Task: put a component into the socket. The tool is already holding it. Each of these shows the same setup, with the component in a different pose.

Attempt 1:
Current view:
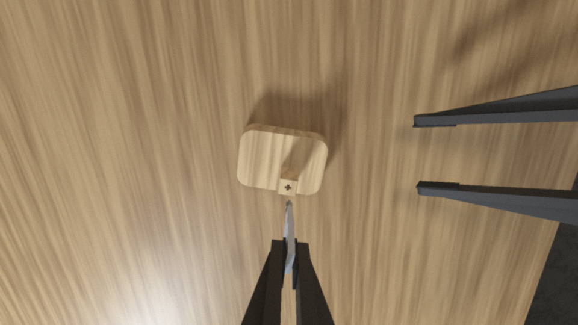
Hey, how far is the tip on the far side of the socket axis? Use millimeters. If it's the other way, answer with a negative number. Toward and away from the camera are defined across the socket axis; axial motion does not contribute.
0.1

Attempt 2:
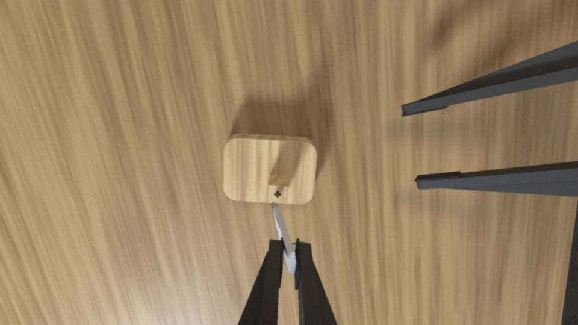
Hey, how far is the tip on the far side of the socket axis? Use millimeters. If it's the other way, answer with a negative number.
5.1

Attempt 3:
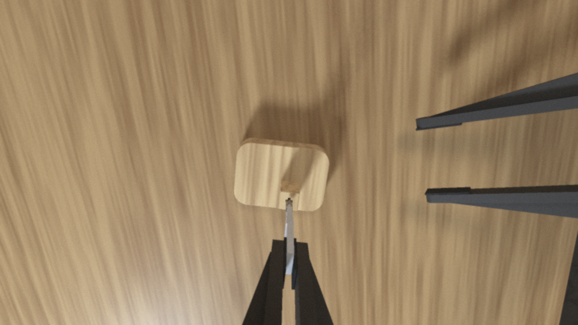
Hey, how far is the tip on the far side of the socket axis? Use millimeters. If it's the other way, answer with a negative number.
0.0

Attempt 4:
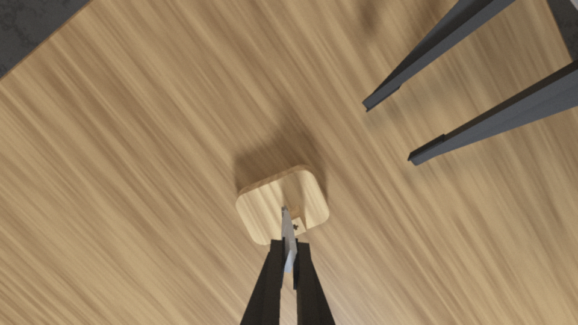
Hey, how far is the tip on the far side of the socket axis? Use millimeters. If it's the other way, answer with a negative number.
-18.7

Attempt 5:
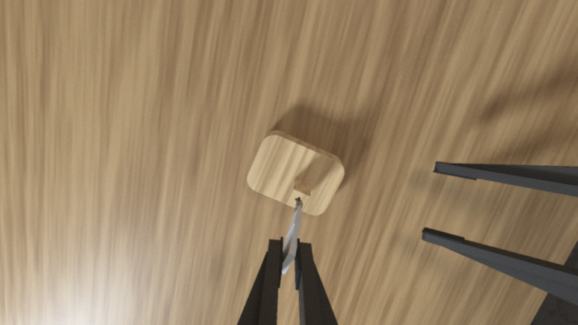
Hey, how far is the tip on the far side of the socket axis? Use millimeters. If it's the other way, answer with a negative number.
-3.4

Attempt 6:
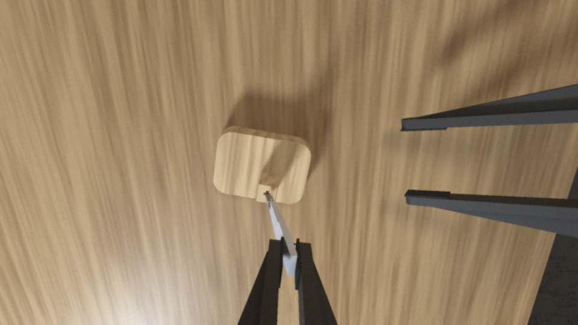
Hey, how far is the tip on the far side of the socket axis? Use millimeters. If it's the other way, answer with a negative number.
-0.2

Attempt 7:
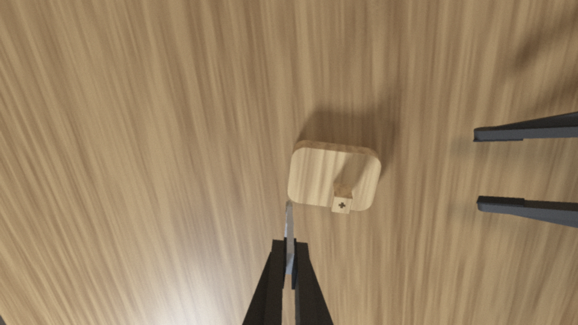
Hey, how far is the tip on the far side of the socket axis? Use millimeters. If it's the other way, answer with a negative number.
-8.8

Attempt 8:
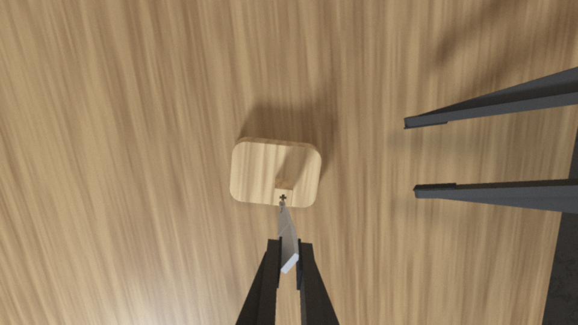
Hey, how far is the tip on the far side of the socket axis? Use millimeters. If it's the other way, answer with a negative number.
-1.0
